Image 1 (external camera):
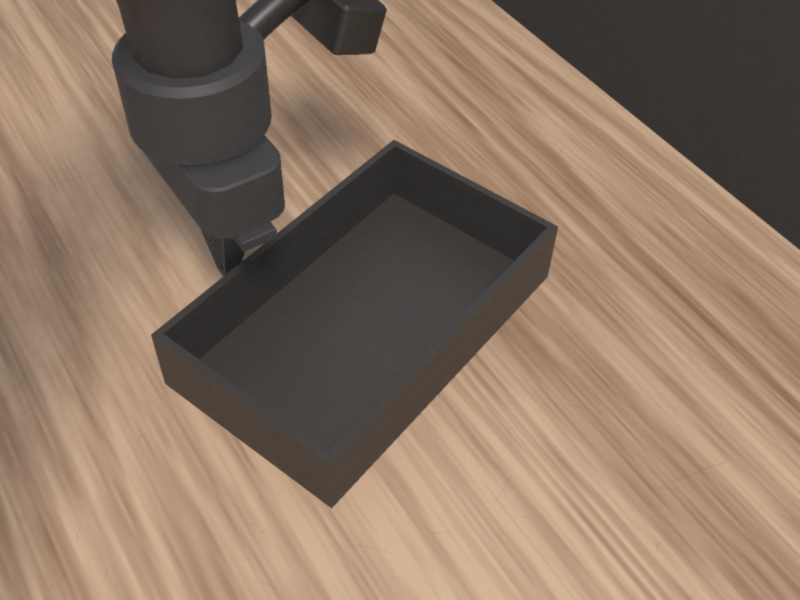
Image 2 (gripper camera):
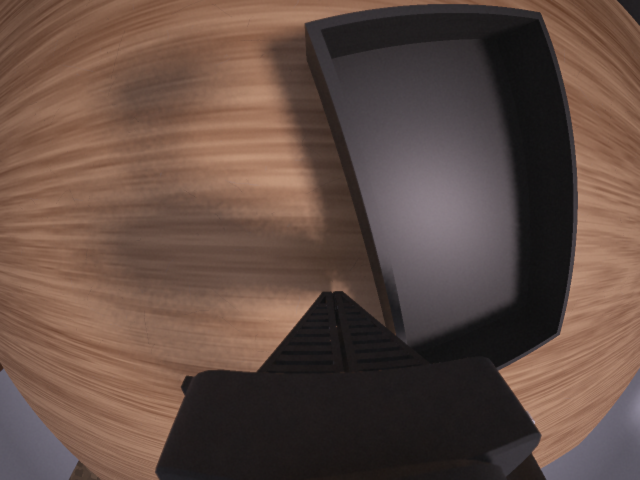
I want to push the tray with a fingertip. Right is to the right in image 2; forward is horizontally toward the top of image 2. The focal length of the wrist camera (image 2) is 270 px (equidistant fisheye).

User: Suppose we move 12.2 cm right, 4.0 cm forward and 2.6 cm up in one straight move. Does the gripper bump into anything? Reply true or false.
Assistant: true

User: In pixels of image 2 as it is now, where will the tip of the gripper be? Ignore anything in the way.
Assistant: (570, 235)

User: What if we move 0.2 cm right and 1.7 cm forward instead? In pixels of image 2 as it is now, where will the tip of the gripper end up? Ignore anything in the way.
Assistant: (338, 265)

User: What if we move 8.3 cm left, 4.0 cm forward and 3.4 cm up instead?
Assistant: (121, 247)
